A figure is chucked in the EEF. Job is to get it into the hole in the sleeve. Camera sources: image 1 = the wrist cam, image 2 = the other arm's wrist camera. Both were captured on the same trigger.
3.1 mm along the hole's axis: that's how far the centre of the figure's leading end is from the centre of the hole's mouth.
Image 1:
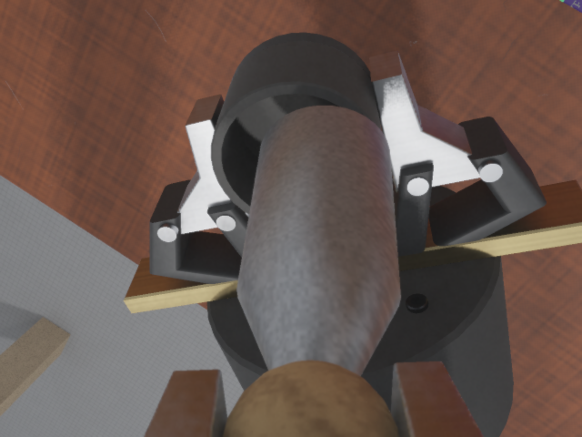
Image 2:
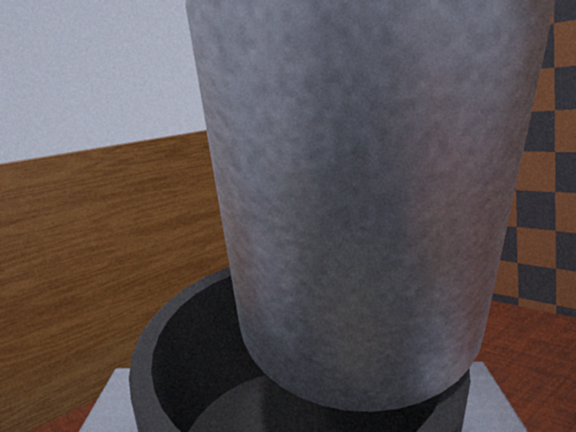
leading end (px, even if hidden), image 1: (324, 157)
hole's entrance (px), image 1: (296, 163)
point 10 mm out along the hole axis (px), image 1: (292, 193)
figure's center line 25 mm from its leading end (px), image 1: (319, 261)
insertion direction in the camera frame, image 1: [0.07, -0.62, 0.78]
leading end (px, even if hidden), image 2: (358, 309)
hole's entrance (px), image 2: (298, 345)
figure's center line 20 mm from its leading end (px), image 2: (361, 137)
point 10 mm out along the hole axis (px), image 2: (296, 264)
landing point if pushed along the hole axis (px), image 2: (357, 332)
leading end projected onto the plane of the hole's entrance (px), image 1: (325, 149)
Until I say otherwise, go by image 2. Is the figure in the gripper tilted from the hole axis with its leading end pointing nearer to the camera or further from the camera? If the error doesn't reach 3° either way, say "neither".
further
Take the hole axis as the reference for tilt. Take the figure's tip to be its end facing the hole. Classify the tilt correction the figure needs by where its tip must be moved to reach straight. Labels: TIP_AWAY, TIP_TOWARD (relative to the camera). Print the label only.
TIP_TOWARD
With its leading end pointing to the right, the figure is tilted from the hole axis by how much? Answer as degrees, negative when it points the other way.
2
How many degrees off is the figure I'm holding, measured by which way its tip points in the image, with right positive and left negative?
2°
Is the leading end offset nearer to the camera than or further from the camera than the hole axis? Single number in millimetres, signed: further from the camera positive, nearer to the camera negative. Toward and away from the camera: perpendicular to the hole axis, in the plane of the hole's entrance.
2.1
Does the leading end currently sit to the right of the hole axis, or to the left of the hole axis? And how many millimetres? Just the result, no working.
right, 6.1 mm
